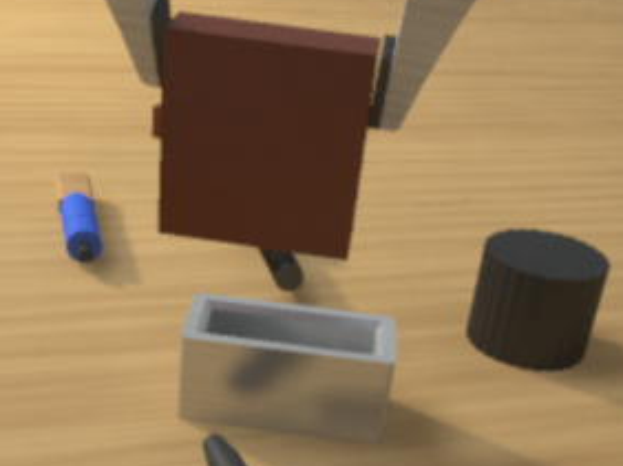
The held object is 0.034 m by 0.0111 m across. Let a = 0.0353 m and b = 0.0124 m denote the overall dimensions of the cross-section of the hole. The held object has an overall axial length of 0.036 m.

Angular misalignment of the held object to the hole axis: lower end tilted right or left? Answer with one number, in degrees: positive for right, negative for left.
0
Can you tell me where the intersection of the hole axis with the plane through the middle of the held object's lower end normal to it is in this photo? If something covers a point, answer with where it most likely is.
(306, 205)
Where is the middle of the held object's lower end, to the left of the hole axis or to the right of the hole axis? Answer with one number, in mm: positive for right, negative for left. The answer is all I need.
-8.6
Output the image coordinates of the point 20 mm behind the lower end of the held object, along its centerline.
(266, 127)
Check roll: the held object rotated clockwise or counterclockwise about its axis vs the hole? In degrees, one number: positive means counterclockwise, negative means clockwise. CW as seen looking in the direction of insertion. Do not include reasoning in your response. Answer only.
-3
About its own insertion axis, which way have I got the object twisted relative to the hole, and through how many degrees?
Clockwise, through 3 degrees.
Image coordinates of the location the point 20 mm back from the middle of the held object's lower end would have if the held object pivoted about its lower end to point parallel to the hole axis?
(266, 125)
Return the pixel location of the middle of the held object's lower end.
(256, 234)
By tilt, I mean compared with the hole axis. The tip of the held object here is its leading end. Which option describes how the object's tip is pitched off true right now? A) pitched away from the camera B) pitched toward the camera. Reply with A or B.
A
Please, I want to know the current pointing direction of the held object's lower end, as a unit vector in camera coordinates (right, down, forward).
[-0.09, 0.83, 0.55]
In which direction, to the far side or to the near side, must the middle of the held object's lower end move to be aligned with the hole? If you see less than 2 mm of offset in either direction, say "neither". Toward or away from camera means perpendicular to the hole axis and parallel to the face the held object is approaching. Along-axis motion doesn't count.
far side
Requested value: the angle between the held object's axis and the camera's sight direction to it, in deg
65
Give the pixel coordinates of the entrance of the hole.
(291, 326)
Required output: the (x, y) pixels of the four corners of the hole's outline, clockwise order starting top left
(212, 302), (376, 323), (376, 351), (203, 329)
